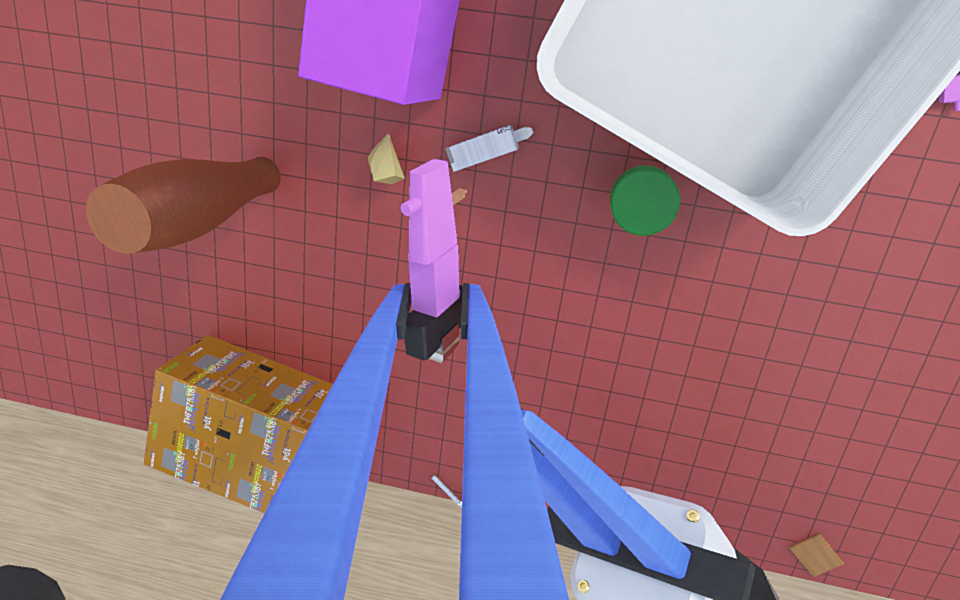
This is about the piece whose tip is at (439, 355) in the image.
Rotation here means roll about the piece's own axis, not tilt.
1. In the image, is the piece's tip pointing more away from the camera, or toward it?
Away

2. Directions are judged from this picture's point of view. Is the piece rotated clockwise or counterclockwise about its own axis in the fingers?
Clockwise

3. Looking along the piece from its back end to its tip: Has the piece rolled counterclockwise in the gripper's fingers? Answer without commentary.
No

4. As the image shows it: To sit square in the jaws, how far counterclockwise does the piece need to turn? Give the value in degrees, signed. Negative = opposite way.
+30
